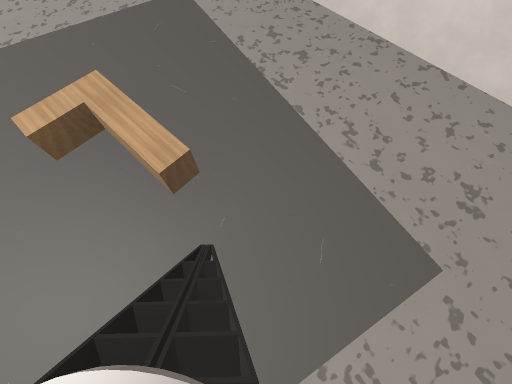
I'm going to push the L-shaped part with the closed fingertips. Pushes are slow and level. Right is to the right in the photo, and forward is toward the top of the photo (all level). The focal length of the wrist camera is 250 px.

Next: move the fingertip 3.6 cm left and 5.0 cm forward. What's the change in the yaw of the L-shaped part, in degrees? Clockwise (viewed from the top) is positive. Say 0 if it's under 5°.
0
